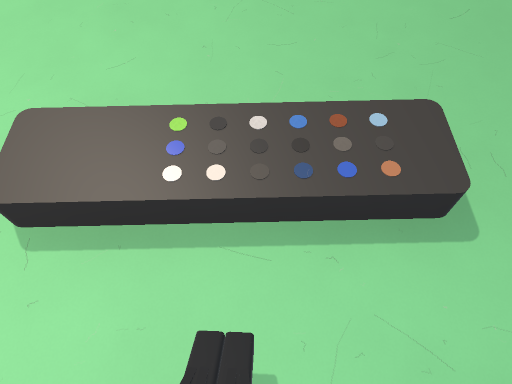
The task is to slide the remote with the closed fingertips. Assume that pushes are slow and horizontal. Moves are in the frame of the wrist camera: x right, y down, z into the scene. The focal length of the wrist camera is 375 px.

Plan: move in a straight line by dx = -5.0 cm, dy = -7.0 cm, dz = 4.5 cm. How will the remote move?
It slides, and turns clockwise by about 25° (seen from above).
